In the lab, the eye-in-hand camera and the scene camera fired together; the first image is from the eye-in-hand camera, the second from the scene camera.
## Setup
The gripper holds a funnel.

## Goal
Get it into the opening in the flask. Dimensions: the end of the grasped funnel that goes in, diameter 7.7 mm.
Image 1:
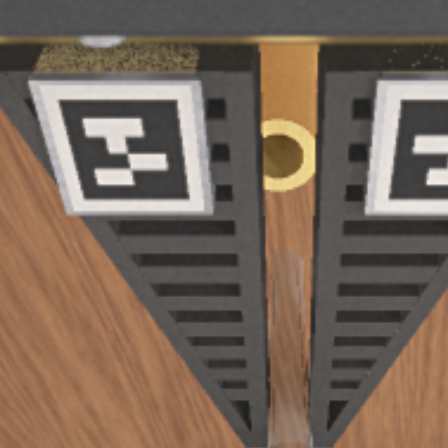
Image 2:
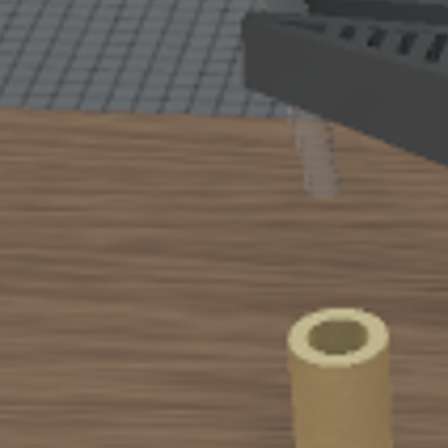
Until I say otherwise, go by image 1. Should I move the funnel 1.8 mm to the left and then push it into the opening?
Not yet. Tilt the funnel's rear end 9° nearer to the camera, pivoting on its leading end. Then make that move, and push it straight in.
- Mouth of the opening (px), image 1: [278, 157]
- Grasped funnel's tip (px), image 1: [286, 260]
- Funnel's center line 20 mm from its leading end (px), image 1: [287, 345]
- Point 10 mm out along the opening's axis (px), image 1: [277, 184]
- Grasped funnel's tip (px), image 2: [325, 188]
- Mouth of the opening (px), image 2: [338, 336]
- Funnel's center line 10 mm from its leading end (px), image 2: [314, 141]
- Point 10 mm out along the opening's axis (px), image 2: [336, 293]
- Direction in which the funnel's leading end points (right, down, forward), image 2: [0.11, 0.84, 0.53]
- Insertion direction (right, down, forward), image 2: [-0.04, 0.84, 0.54]
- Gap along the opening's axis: 34.2 mm
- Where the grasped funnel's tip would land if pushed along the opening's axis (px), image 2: [333, 341]
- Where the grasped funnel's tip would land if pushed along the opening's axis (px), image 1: [285, 158]
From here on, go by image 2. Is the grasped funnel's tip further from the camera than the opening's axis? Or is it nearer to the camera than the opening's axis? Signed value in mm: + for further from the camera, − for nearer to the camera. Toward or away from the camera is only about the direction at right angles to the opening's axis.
-1.6
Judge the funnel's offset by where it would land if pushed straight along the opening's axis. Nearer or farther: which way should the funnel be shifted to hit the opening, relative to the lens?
Farther
